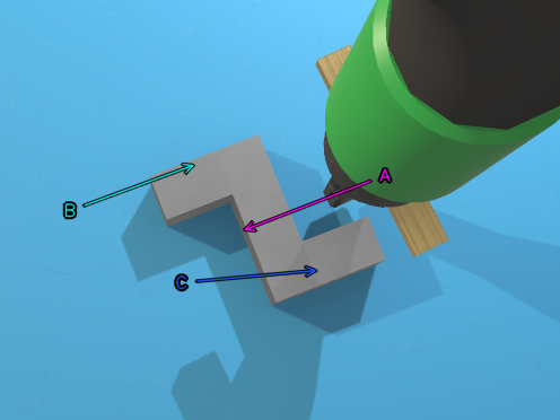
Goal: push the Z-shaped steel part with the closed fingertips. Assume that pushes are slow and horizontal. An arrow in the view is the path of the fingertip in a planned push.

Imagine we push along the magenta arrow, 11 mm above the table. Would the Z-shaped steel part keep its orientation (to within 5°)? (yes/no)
yes
